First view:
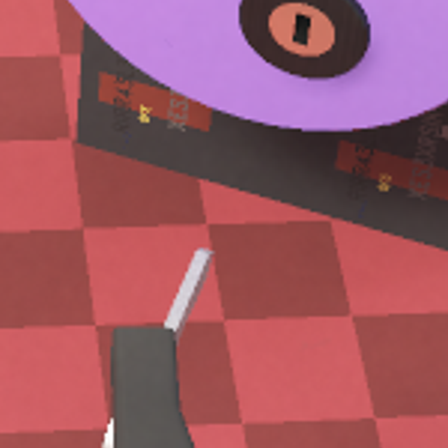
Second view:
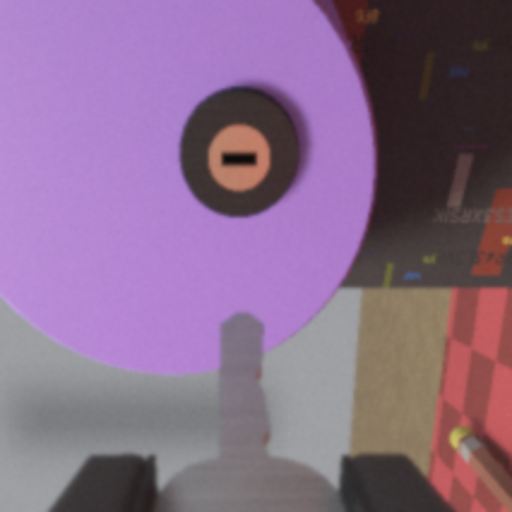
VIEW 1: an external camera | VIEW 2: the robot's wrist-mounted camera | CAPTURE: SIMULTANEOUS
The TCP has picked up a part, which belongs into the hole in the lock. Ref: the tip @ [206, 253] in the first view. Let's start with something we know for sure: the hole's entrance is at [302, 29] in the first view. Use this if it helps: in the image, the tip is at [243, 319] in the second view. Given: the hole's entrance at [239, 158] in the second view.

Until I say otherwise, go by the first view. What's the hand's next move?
It's lined up and straight, so push it straight in.
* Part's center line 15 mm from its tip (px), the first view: [180, 314]
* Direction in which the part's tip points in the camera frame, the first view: [0.37, -0.62, 0.69]
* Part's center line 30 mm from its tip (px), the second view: [247, 455]
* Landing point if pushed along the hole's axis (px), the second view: [239, 157]
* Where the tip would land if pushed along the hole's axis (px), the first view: [303, 29]
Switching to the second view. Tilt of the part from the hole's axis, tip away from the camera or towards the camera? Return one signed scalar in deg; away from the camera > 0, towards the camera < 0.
0
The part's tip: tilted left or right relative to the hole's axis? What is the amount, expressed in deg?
0°
